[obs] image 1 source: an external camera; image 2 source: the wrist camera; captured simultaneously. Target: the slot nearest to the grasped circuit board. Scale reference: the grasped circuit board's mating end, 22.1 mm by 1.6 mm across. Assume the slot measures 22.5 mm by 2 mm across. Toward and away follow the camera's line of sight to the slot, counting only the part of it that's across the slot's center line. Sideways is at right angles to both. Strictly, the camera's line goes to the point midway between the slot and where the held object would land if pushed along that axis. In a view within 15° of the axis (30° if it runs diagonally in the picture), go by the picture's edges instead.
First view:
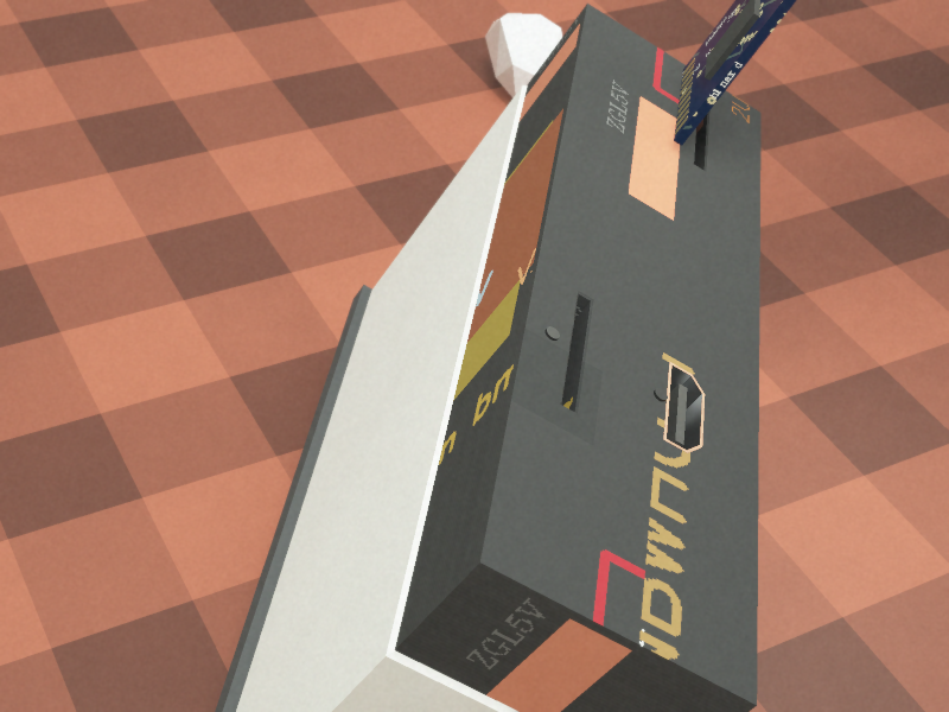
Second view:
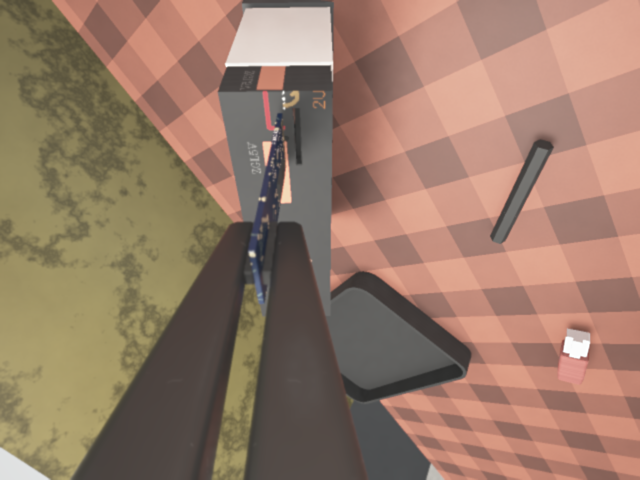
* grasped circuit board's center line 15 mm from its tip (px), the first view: (734, 39)
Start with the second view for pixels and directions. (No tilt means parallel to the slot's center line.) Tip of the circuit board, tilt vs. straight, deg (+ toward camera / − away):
2°
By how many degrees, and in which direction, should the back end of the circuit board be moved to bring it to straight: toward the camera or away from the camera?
2°, toward the camera
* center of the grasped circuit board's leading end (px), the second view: (282, 141)
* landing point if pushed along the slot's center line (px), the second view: (282, 138)
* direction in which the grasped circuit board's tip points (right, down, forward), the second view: [0.04, -0.74, 0.67]
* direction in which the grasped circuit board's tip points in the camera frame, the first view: [-0.46, 0.61, 0.65]
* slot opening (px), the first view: (702, 130)
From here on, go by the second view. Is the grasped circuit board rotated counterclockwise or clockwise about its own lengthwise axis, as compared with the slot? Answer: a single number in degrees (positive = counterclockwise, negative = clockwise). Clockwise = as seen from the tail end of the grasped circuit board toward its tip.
-1
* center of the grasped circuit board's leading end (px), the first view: (682, 107)
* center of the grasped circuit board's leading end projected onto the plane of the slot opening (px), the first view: (676, 114)
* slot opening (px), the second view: (297, 138)
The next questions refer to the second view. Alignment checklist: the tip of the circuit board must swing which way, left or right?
left
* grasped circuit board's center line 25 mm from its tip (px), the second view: (273, 188)
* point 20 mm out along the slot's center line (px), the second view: (295, 173)
